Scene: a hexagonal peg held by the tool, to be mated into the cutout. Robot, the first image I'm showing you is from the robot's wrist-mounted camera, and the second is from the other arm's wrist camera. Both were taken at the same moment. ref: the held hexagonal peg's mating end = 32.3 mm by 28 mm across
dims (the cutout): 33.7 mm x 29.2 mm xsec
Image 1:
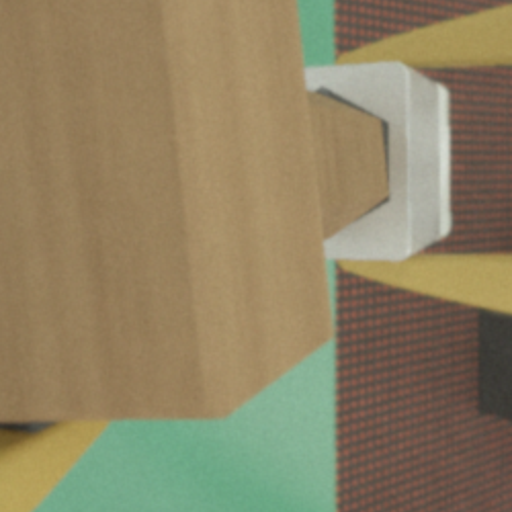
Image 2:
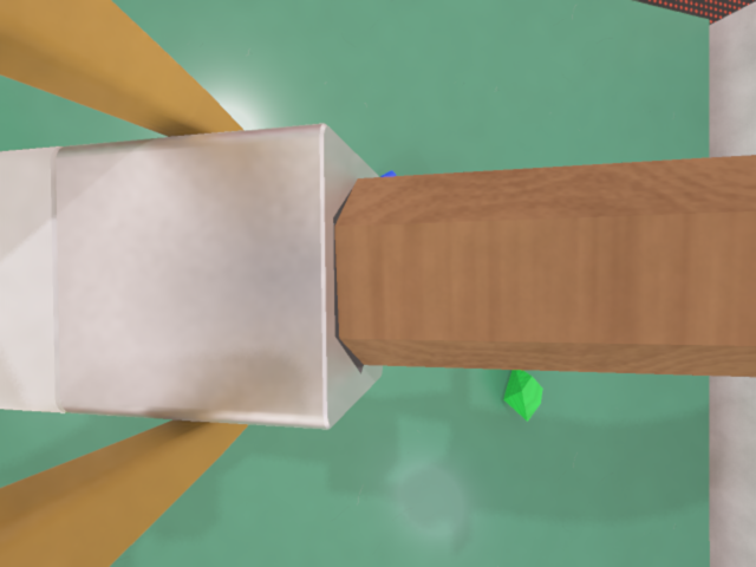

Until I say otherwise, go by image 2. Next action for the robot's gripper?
Turn the hexagonal peg 5.7° clockwise, as seen from its tail end. Then slide it straight in.
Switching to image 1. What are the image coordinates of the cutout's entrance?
(323, 162)
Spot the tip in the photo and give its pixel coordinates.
(322, 164)
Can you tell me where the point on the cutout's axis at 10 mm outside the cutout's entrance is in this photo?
(309, 162)
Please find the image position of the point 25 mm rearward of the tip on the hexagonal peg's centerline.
(284, 165)
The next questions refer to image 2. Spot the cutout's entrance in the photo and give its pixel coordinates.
(359, 276)
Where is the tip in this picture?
(360, 273)
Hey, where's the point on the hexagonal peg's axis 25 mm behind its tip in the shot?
(511, 271)
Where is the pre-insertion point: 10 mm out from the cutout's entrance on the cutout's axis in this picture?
(417, 275)
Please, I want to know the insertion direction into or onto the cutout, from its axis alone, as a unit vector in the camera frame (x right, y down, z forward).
[-0.98, 0.01, 0.22]
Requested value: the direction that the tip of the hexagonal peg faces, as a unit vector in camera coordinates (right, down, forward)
[-0.98, 0.01, 0.22]
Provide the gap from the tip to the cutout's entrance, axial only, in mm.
0.1
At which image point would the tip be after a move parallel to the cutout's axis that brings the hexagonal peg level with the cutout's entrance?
(360, 273)
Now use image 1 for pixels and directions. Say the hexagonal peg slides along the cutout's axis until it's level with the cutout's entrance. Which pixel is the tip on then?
(322, 164)
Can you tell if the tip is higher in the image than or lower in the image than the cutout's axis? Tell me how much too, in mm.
0.5 mm lower
